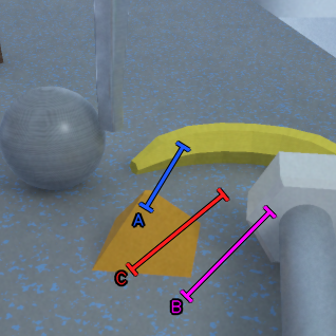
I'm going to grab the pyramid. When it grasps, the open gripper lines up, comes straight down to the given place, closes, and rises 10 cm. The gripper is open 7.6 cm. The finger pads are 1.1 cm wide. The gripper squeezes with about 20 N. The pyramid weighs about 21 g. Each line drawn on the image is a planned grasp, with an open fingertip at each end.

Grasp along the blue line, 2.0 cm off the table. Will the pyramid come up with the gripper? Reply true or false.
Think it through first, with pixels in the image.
Open fingertips: (146, 207) and (183, 146)
Way in: a finger hits the pyramid at (152, 190).
Answer: false
